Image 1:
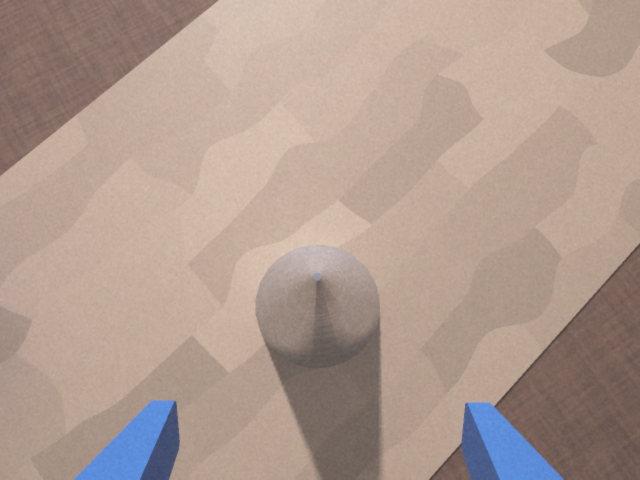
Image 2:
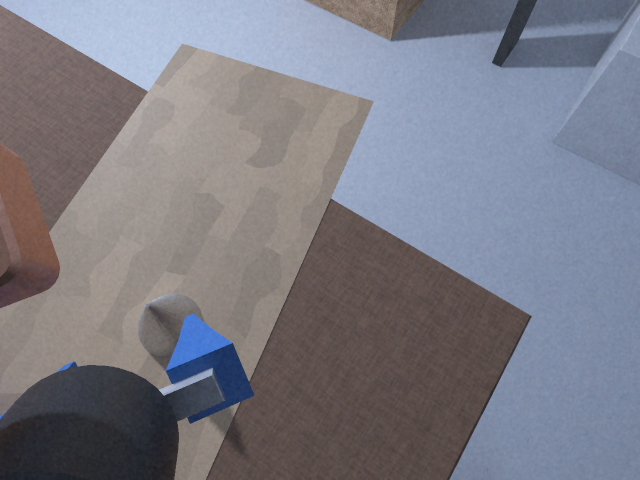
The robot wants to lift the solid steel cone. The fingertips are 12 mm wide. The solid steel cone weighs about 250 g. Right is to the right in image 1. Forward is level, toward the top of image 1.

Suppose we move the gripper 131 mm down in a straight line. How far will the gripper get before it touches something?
About 101 mm
